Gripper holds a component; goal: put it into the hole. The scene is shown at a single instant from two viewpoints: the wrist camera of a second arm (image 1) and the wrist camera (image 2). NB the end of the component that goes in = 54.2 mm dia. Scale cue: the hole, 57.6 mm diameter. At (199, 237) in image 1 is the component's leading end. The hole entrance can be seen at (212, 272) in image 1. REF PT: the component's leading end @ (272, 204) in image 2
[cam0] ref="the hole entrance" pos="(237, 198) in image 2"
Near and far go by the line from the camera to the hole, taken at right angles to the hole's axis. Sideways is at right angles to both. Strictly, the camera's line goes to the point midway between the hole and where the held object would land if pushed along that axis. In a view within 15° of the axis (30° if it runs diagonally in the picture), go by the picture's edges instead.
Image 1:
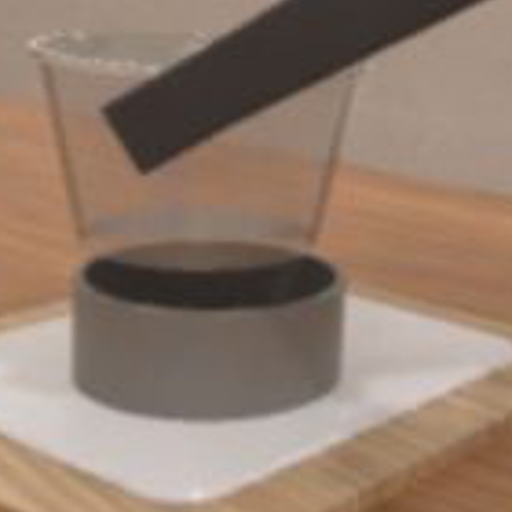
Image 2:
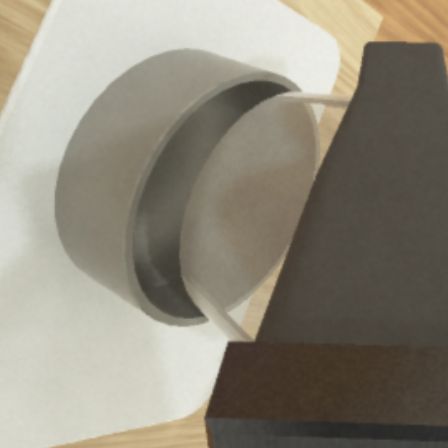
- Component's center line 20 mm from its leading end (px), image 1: (201, 152)
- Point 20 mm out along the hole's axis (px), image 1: (215, 187)
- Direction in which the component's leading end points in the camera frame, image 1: [-0.07, 0.98, 0.17]
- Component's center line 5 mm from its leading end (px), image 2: (289, 211)
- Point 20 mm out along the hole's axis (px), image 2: (302, 229)
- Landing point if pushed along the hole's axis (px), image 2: (247, 192)
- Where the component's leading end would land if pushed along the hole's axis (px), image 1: (197, 271)
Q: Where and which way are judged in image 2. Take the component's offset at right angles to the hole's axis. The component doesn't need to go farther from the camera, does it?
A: No, it doesn't.
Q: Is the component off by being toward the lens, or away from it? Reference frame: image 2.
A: Away from the lens, 2.4 mm.
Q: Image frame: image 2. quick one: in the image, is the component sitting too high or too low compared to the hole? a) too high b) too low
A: a
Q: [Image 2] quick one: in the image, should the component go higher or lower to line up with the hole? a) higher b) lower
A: b
